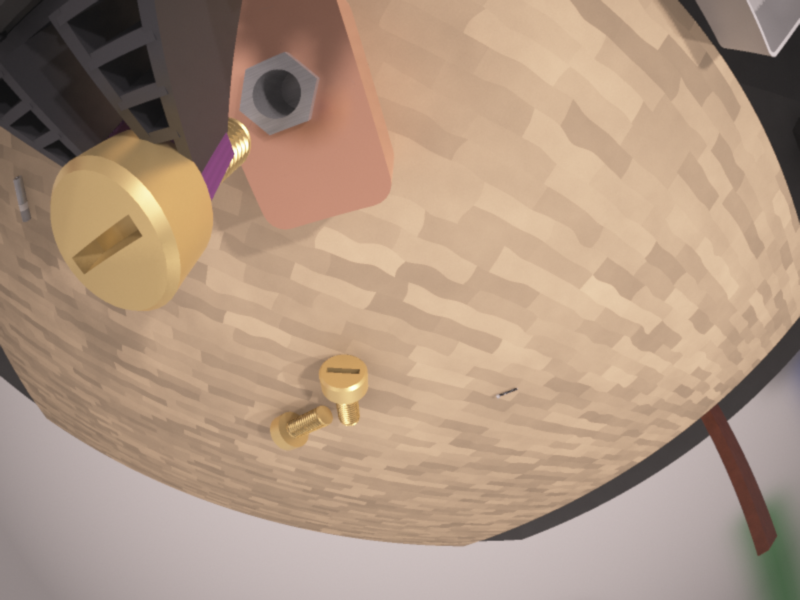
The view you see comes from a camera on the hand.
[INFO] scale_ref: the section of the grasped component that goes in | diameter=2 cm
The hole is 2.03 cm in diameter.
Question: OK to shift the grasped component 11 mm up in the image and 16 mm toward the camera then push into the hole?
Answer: Not yet. Tilt the grasped component's tail end 4° up in the image, pivoting on its tip. Then make that move, and push it straight in.
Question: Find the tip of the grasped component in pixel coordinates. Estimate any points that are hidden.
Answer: (227, 142)
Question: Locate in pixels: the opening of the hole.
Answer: (276, 94)
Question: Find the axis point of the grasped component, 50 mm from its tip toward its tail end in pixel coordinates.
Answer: (146, 205)
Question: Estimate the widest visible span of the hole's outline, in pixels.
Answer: 50 px
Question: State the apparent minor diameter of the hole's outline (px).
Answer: 47 px
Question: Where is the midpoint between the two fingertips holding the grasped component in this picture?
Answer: (178, 183)
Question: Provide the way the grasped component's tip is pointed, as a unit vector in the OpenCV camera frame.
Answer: [-0.03, -0.65, 0.76]
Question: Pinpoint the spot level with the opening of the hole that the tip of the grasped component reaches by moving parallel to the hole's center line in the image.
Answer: (249, 131)
